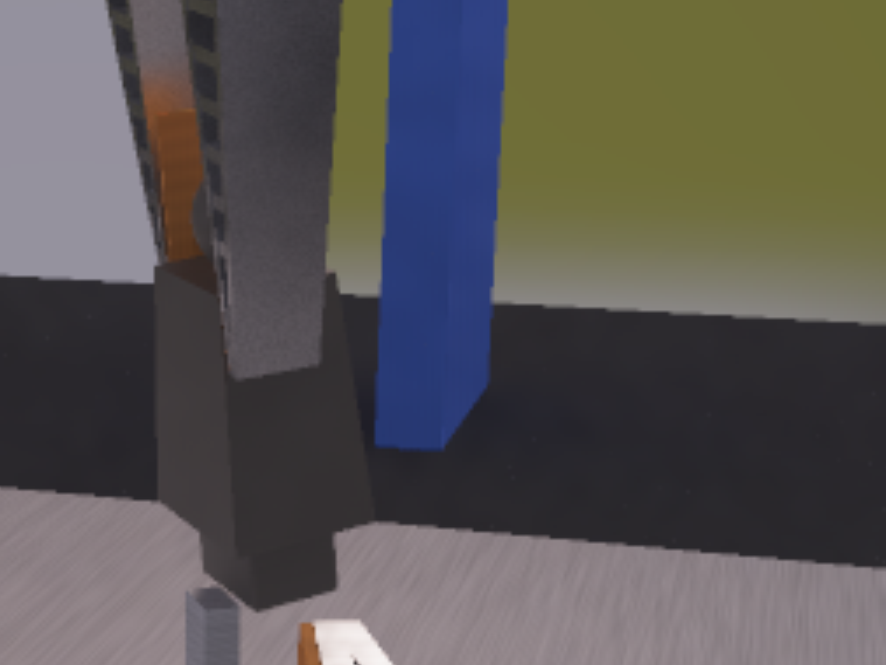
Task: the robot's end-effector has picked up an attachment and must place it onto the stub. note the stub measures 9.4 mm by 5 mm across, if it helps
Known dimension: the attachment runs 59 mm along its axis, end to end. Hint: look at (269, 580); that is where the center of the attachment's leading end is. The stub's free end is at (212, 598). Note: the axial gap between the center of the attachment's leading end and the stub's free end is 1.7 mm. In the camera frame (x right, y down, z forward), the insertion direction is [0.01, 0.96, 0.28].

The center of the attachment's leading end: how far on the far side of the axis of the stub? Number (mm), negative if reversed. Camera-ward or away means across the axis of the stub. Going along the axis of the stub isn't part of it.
3

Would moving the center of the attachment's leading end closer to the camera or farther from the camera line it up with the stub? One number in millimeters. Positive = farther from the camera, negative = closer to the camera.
-3

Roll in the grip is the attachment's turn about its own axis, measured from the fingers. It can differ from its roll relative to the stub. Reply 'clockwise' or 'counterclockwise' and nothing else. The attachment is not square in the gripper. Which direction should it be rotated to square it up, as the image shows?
clockwise

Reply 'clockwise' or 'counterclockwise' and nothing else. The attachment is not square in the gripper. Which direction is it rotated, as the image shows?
counterclockwise

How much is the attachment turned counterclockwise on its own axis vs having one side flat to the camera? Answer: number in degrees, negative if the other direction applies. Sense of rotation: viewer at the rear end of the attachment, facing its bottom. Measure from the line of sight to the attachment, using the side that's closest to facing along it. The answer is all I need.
25

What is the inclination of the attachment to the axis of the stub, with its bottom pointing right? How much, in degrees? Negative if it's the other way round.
6

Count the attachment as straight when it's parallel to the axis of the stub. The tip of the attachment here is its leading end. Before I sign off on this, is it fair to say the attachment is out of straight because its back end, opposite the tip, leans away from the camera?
No

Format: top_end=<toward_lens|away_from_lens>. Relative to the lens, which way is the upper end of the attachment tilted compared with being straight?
top_end=toward_lens

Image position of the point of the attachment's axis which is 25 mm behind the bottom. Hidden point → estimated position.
(255, 413)

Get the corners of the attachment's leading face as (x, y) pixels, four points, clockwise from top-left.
(200, 571), (282, 549), (340, 590), (255, 614)

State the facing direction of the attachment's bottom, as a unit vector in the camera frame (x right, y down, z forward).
[0.11, 0.92, 0.37]

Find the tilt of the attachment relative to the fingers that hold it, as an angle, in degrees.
0°

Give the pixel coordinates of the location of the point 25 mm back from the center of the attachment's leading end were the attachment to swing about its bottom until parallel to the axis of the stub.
(273, 406)

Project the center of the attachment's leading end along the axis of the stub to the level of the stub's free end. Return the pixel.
(269, 591)

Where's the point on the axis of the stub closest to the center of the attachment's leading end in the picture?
(212, 586)
